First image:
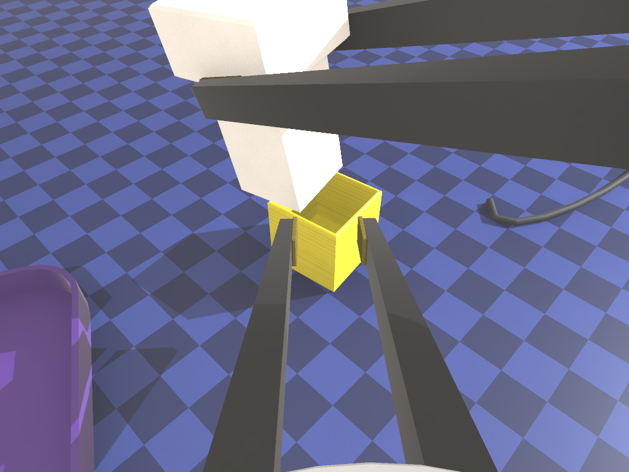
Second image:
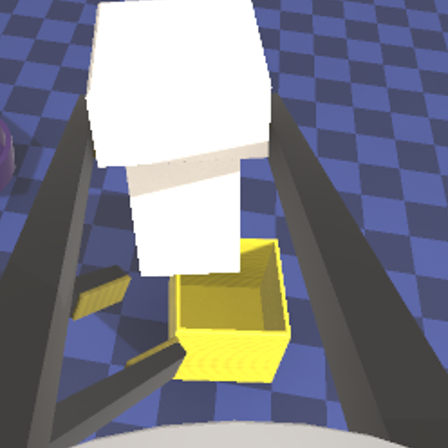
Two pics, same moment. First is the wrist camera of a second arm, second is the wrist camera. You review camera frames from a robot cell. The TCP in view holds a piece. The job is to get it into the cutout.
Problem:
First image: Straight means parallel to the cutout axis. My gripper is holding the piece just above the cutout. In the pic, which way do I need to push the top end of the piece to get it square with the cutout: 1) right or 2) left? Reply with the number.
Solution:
1

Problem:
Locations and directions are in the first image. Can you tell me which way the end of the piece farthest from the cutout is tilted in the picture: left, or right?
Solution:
Left

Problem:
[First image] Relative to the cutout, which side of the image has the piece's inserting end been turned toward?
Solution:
Right

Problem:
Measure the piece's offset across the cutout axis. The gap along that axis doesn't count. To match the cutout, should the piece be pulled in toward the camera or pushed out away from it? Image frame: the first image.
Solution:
Pushed out

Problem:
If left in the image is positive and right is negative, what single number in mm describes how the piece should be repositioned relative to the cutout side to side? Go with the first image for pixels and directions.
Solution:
-13.6 mm

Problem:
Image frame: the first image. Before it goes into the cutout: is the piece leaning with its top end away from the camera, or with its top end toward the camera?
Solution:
toward
